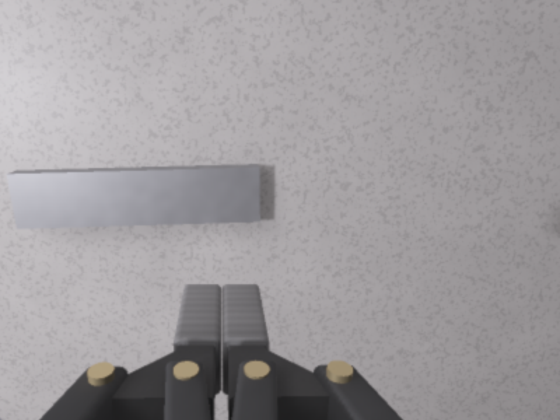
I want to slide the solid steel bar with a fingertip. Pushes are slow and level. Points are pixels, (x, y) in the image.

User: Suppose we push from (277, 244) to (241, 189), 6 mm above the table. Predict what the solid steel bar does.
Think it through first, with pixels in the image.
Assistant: In the image, it goes mostly up.
The center of mass is at (138, 196).
The push's line passes right of the center of mass.
Pushing up, right of the center of mass, turns it counterclockwise.
Answer: It slides, and turns counterclockwise by about 15° (seen from above).
